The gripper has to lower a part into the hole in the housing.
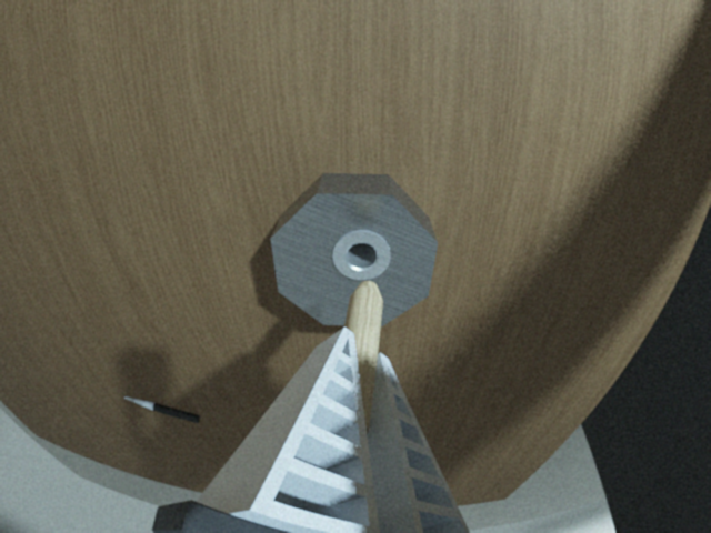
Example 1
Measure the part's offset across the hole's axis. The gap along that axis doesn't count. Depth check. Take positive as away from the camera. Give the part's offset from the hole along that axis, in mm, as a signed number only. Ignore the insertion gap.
-4.6
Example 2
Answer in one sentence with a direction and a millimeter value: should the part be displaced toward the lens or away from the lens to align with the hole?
It should be displaced 4.6 mm away from the lens.
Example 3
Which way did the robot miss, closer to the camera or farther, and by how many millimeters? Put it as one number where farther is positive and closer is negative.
-4.6 mm
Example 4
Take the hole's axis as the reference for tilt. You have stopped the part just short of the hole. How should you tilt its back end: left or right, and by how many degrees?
Right, 6°
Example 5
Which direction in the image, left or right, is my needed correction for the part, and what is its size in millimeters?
Left, 2.9 mm
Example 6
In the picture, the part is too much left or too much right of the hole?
Too much right
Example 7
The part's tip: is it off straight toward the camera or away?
Toward, by 5°.
